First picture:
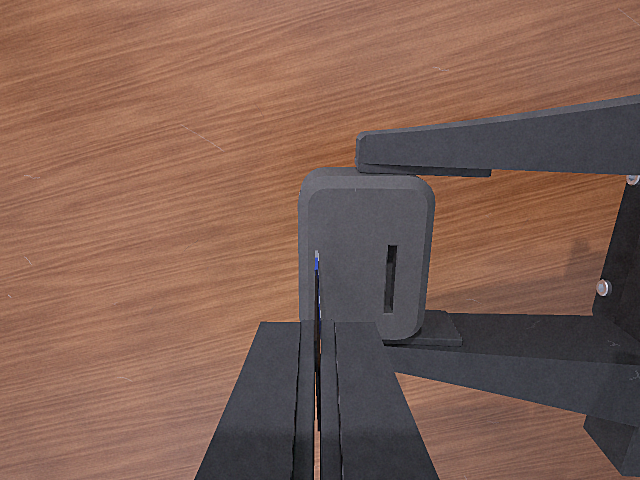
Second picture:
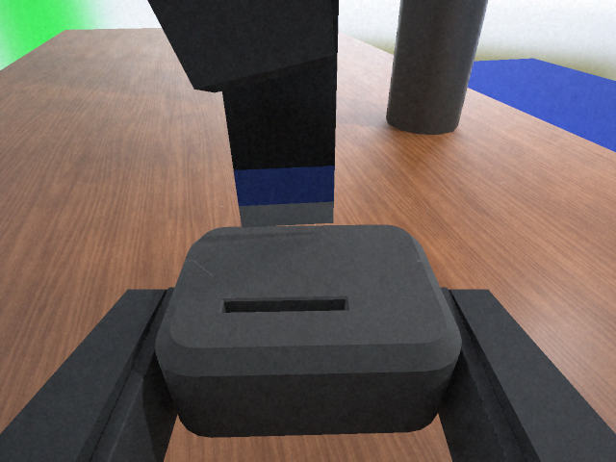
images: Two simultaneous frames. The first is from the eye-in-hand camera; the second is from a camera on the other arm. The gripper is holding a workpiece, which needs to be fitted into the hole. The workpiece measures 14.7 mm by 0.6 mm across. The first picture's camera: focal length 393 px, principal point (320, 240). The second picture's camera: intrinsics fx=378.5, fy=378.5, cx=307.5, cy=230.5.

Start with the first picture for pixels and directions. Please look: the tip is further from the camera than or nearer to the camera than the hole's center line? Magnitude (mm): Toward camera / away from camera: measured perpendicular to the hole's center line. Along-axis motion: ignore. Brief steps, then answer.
The first picture: tip at (317, 282), hole at (390, 280)
The second picture: tip at (287, 224), hole at (284, 304)
Let g be the gap along the axis, d the offset away from the first picture's camera, and s the offset to the right in the first picture
s ≈ -15.3 mm
In the first picture it looks -5.3 mm out along the axis: 0.44 g + 0.88 d + 0.18 s = -5.3
In the second picture it looks 12.6 mm out along the axis: 0.69 g - 0.12 d - 0.71 s = 12.6
Solving: g = 1.9 mm, d = -3.8 mm
Final answer: nearer, 3.8 mm

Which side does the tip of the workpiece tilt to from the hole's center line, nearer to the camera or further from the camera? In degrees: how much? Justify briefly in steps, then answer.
If it were straight, the workpiece would be seen about 24° from end-on
It's seen about 25° from end-on
Its rear end leans 25 - 24 = 1° further from the camera, so its tip points nearer to the camera
Final answer: nearer, 1°

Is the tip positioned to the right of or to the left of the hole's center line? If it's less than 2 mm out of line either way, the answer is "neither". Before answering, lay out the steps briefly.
Tip at (317, 282), hole at (390, 280)
Gap along the axis ≈ 1.8 mm
Pushed straight in, it lands at (317, 279)
Its miss has a component of 71.0 px to the left
Scale that way ≈ 4.63 px/mm
Offset = 71.0 / 4.63 = 15.3 mm
Final answer: left

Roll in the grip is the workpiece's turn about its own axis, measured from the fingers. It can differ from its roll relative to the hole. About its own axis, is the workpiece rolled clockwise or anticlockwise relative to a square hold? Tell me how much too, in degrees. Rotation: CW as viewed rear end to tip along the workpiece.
anticlockwise, 2°
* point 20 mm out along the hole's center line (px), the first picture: (411, 328)
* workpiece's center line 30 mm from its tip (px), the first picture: (317, 374)
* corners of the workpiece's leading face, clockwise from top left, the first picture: (315, 250), (318, 250), (320, 313), (317, 313)
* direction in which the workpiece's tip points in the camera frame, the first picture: [0.00, -0.32, 0.95]
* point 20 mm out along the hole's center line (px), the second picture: (277, 161)
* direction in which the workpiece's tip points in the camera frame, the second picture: [0.02, 0.82, 0.58]
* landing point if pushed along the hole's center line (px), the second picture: (288, 233)
